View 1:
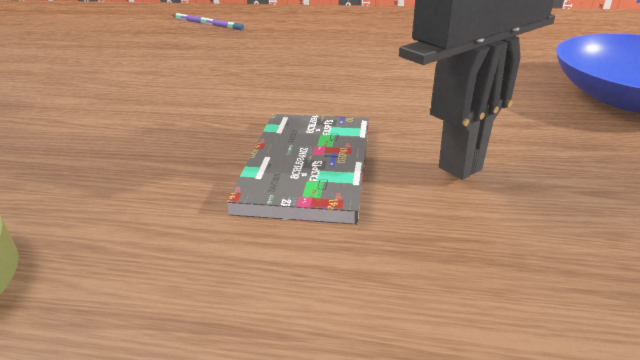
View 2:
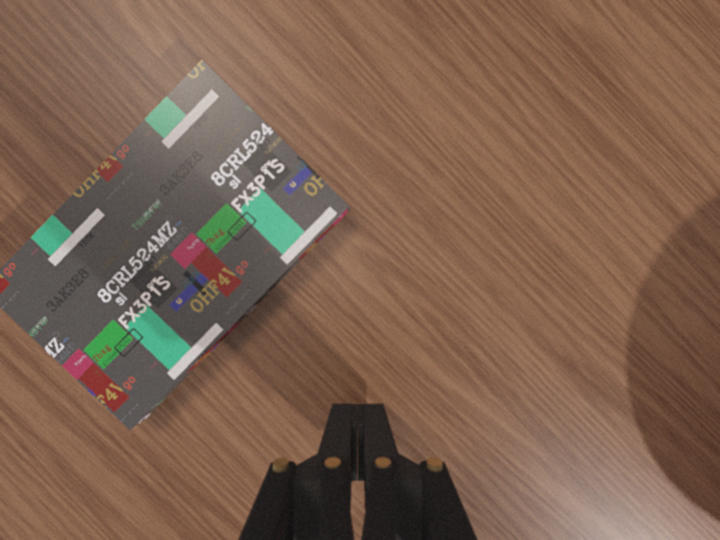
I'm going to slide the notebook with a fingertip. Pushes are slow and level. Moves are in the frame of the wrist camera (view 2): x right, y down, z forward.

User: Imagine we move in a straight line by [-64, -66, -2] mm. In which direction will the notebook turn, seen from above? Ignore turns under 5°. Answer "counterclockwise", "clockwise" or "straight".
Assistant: straight
